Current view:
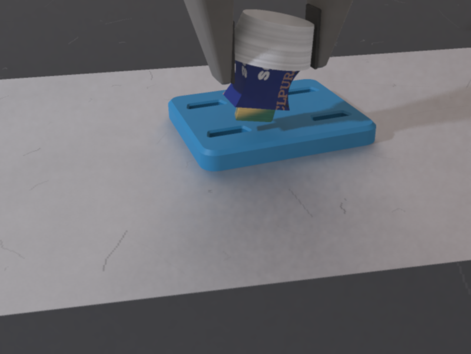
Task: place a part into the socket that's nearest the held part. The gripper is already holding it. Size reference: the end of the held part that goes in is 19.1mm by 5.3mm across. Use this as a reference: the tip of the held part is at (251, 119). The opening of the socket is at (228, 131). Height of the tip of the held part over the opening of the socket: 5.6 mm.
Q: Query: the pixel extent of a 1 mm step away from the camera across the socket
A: 0.9

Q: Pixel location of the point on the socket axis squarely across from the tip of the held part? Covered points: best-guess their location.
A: (227, 119)

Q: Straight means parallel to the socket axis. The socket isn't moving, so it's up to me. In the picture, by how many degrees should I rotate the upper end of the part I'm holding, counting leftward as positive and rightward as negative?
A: 15°

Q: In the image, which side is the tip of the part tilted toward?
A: Left

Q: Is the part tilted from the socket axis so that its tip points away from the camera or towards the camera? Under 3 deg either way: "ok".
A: ok

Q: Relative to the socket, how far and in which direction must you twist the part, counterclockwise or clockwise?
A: Twist it 5° clockwise.

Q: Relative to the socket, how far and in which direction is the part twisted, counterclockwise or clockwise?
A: It's twisted 5° counterclockwise.
